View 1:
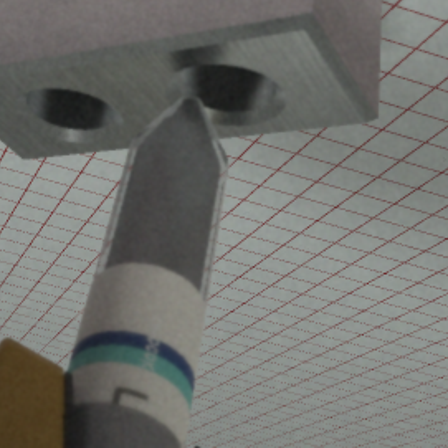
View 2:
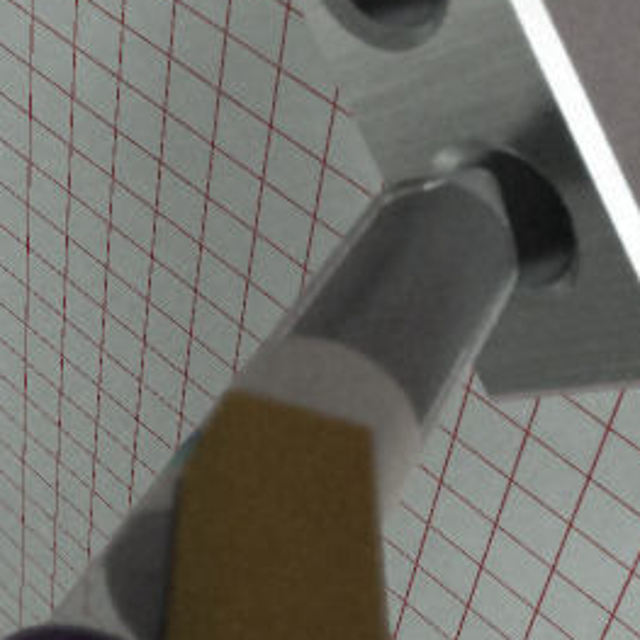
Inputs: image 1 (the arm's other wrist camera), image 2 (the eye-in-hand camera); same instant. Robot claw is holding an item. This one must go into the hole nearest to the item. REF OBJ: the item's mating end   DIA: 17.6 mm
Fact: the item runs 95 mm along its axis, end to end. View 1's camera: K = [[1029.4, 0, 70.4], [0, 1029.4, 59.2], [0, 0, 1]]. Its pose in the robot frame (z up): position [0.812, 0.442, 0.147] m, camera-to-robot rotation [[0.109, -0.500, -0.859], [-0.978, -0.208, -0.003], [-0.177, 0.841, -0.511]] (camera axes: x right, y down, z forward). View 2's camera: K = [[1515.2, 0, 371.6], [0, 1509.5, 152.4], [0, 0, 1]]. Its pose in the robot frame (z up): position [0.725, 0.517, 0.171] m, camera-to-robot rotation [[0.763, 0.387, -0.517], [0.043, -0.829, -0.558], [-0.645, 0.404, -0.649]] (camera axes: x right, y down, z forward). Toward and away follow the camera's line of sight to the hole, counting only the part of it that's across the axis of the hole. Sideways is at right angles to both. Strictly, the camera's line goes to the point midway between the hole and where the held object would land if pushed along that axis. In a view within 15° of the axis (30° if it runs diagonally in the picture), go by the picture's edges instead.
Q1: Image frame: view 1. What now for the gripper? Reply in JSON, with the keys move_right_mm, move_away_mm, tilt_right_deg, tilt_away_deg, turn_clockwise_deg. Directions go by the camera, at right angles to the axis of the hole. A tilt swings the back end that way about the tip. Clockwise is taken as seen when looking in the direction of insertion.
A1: {"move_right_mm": 6.1, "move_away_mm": -1.1, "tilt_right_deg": 3, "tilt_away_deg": 20, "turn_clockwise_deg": 0}
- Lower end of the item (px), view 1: x=190, y=103
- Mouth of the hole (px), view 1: x=224, y=96
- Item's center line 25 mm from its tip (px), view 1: x=169, y=199
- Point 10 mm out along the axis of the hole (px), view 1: x=219, y=144
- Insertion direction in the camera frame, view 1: [0.18, -0.84, 0.51]
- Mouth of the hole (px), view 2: x=499, y=227
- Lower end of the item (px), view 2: x=479, y=186
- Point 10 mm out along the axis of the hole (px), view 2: x=446, y=265
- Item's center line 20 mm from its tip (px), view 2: x=424, y=271
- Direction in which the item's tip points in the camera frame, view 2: [0.35, -0.42, 0.84]
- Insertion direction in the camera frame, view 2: [0.64, -0.40, 0.65]
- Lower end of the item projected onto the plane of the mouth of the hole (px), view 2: x=489, y=179
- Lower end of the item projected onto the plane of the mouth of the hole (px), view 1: x=191, y=95
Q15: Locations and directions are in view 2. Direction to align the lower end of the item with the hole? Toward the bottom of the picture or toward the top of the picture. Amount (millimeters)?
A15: 5.1 mm down
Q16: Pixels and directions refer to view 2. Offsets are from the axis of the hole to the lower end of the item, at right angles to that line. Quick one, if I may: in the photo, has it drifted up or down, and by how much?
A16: Up, 5.1 mm
